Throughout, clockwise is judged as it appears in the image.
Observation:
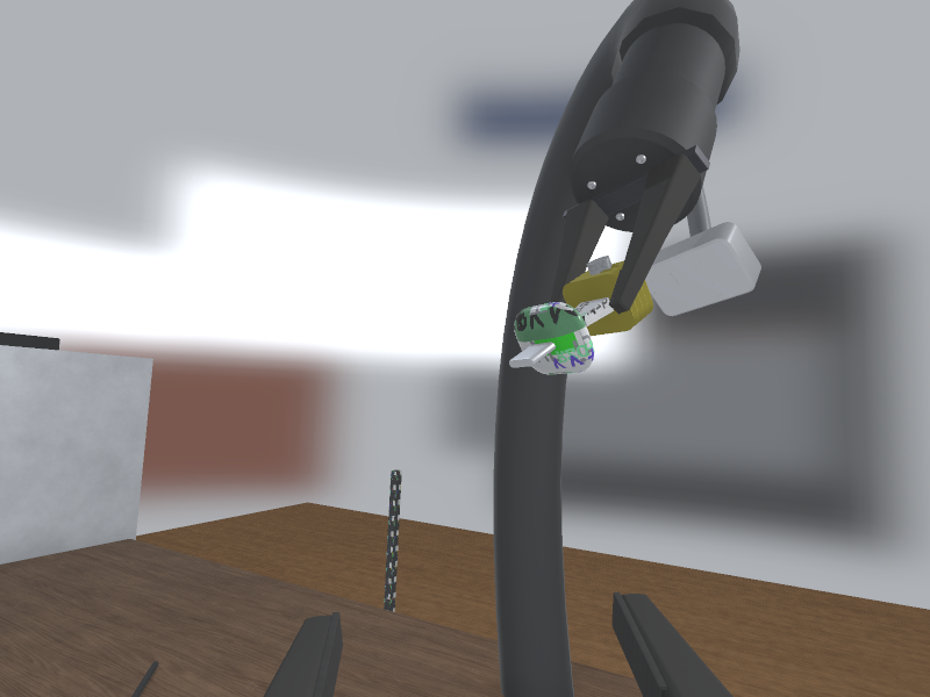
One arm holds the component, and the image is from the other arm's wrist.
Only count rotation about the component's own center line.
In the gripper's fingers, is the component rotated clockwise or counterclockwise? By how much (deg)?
clockwise, 4.7°

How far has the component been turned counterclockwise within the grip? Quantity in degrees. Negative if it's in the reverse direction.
-4.7
